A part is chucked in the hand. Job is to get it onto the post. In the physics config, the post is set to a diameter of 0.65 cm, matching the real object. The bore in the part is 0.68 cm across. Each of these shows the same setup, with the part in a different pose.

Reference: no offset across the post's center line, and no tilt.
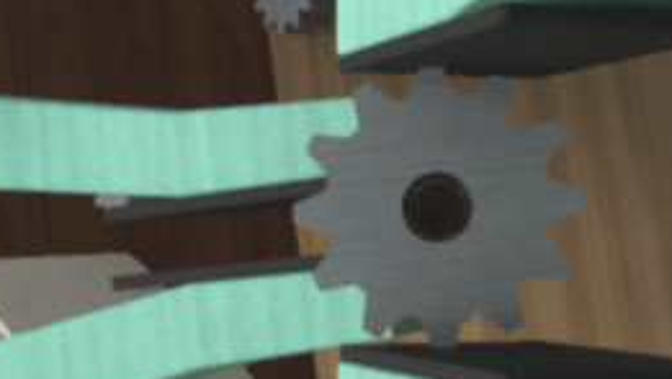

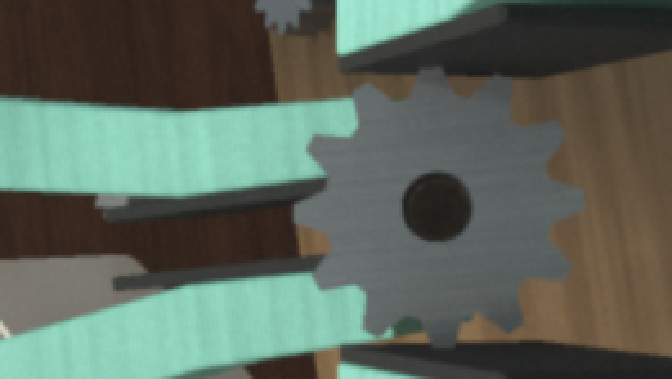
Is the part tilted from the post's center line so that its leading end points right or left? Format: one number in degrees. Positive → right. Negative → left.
0
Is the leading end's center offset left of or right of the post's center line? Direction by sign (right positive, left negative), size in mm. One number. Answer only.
0
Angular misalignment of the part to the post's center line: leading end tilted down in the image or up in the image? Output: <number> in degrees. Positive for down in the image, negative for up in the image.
0
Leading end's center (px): x=437, y=209

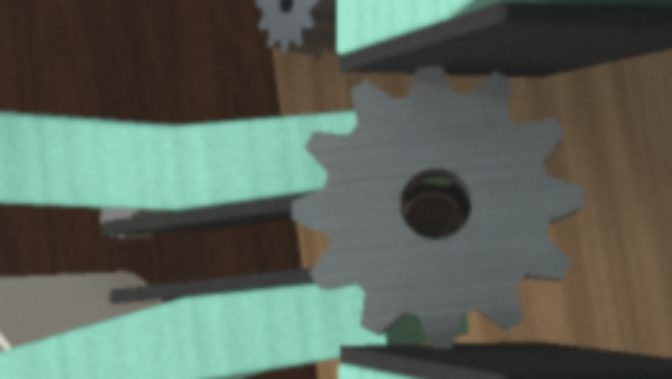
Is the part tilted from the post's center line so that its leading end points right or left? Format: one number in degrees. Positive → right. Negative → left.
1
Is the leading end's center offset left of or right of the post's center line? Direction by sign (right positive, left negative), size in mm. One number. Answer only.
1
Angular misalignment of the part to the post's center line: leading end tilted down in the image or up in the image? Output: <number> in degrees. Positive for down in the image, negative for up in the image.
2
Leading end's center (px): x=437, y=211

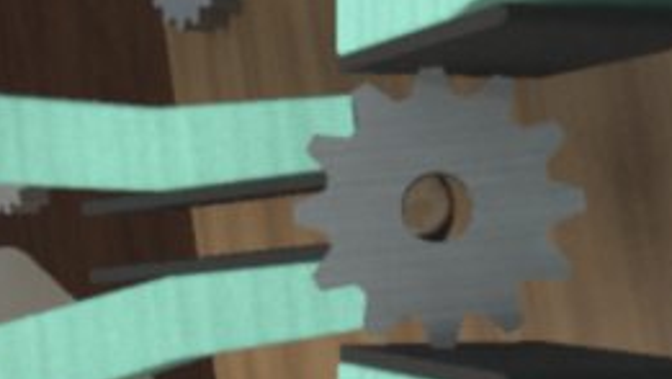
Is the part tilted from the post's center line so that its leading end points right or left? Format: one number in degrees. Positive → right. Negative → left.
6
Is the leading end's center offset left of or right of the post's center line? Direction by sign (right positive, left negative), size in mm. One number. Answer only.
1
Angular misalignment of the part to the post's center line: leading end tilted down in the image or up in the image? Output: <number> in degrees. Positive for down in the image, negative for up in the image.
0
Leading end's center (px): x=437, y=209

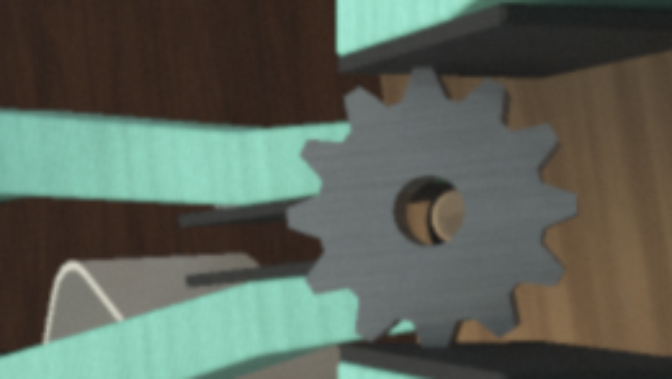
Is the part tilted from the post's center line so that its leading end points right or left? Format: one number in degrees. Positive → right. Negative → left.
0
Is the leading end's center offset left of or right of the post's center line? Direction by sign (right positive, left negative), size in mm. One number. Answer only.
0
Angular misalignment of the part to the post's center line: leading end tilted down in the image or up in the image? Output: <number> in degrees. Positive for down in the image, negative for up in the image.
0
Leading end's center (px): x=440, y=213

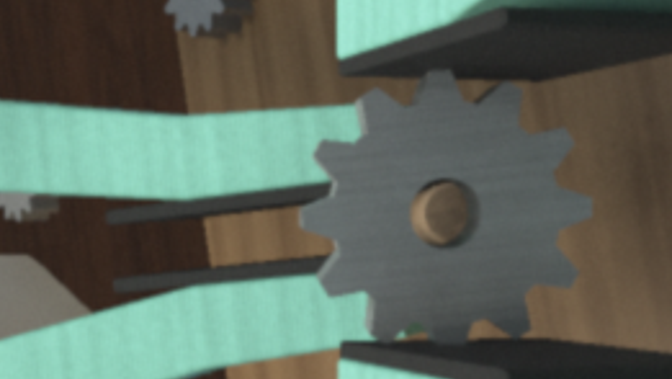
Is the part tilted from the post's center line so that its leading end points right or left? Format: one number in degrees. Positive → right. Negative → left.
0
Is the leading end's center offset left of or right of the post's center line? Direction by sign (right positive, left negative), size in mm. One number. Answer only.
-2
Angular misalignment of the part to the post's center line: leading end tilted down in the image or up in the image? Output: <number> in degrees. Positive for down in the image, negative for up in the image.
-2
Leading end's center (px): x=434, y=211

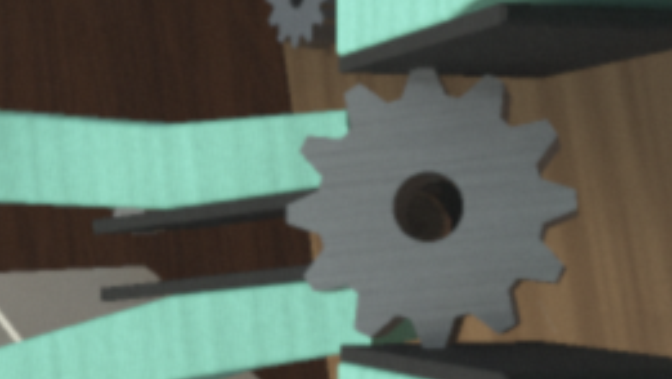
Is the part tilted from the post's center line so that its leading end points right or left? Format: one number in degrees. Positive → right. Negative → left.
5
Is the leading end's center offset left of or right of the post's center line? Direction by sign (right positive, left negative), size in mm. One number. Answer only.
3
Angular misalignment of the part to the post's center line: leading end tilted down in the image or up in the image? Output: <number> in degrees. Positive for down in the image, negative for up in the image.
2
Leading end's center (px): x=440, y=214

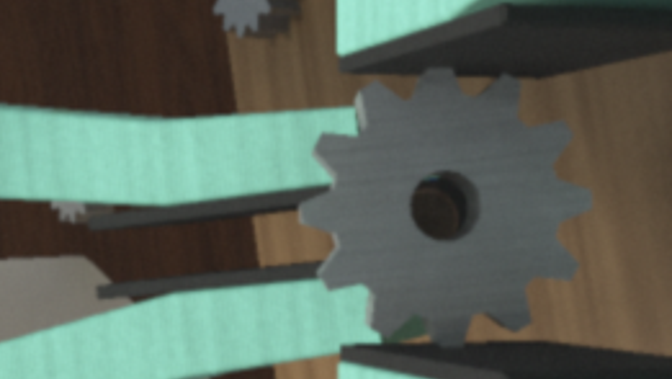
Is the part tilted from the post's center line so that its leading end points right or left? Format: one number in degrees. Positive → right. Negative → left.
-4
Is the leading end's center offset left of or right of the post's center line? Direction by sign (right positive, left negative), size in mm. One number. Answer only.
1
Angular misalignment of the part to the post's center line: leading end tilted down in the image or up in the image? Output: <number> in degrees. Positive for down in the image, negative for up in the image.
0
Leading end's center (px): x=434, y=208
